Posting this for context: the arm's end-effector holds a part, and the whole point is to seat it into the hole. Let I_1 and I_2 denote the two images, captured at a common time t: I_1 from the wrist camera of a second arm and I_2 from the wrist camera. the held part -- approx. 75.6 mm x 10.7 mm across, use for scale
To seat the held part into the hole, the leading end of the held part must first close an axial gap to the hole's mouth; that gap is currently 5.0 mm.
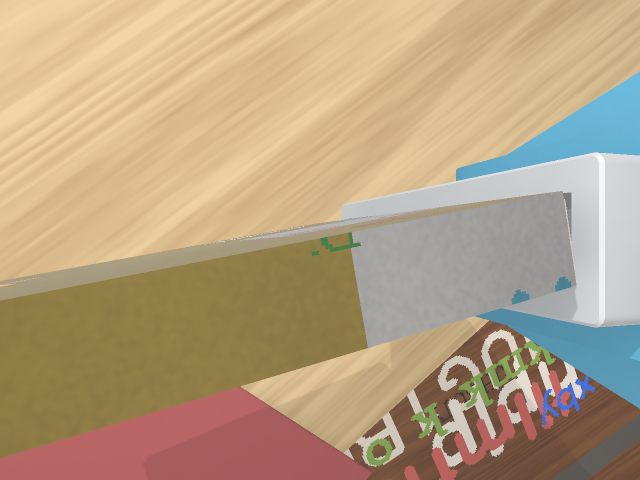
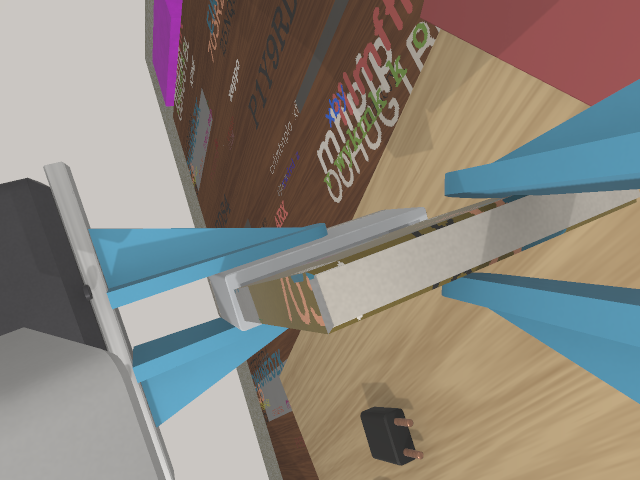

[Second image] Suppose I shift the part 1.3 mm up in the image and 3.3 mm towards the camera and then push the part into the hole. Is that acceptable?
Not yet. That move goes the wrong way. Tilt the part's tail end 7 degrees down in the image and 9 degrees away from the camera, pivoting on its leading end. Shift the part 1.3 mm up in the image and 3.3 mm away from the camera. Then push it straight in.
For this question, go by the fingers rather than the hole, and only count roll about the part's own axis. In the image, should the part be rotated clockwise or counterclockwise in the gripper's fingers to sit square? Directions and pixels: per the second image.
clockwise
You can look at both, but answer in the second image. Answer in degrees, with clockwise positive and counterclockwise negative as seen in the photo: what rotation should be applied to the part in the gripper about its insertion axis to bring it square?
+19°
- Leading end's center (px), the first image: (400, 241)
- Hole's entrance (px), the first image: (415, 239)
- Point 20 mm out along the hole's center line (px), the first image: (317, 239)
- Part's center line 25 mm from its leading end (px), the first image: (272, 268)
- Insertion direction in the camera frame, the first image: [0.95, 0.00, 0.30]
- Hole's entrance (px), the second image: (342, 263)
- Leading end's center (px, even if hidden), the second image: (340, 266)
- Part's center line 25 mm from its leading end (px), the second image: (369, 260)
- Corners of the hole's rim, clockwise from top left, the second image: (240, 283), (419, 219), (426, 246), (249, 316)
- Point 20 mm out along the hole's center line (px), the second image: (371, 267)
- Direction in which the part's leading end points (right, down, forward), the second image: [-0.32, 0.13, 0.94]
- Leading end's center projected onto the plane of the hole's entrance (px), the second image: (333, 266)
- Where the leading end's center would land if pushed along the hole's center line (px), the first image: (424, 241)
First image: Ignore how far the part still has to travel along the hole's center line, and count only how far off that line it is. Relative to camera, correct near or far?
Far
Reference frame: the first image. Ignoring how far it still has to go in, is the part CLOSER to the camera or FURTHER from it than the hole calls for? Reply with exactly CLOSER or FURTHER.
CLOSER
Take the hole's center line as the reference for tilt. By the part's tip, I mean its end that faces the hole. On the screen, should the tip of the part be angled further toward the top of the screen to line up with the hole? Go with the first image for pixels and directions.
No
